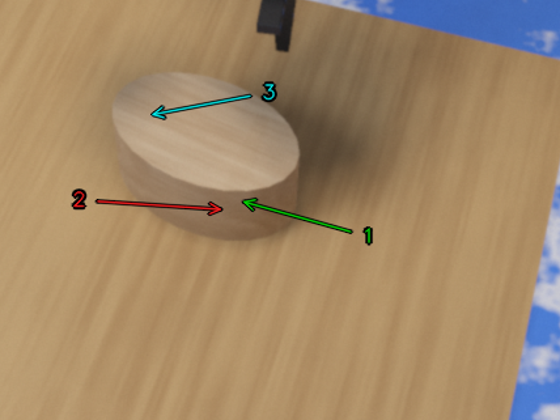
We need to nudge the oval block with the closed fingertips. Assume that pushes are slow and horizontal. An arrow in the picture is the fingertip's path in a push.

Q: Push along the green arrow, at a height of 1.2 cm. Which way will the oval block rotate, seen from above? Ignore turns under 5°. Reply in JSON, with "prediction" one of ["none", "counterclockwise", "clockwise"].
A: {"prediction": "clockwise"}
